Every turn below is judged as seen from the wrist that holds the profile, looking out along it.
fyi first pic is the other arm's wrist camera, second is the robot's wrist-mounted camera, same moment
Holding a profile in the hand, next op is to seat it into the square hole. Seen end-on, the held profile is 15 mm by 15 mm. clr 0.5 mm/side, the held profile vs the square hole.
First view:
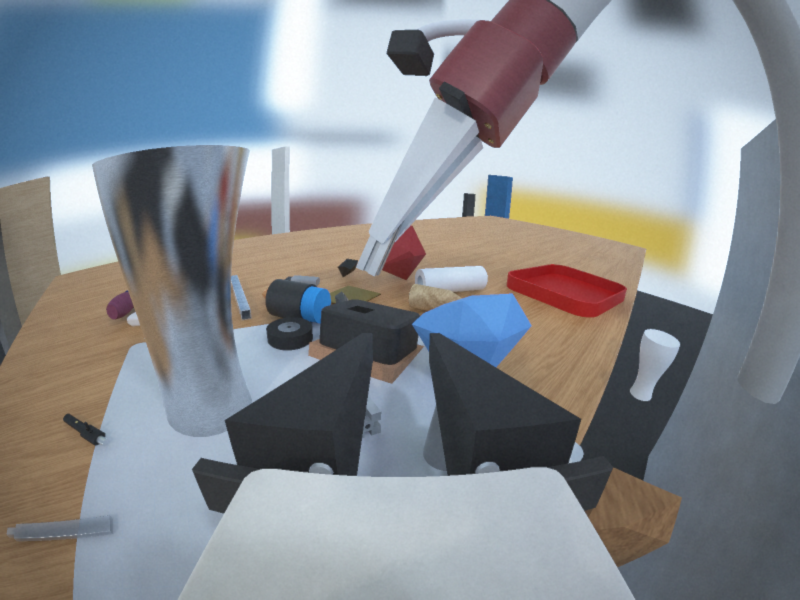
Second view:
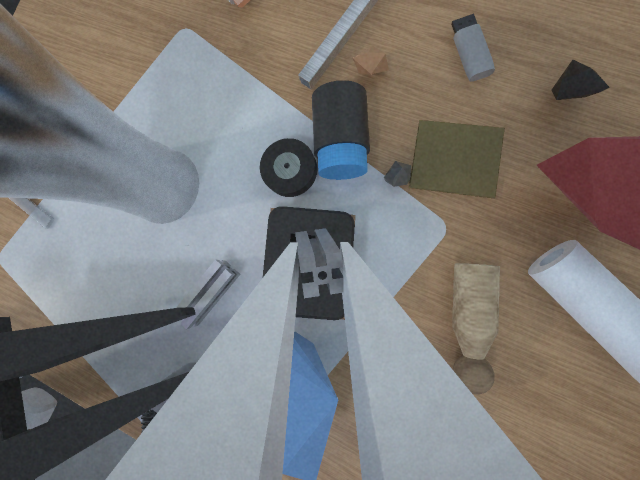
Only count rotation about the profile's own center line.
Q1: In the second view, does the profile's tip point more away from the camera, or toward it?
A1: away

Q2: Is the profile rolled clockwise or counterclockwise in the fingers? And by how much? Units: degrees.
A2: counterclockwise, 6.0°
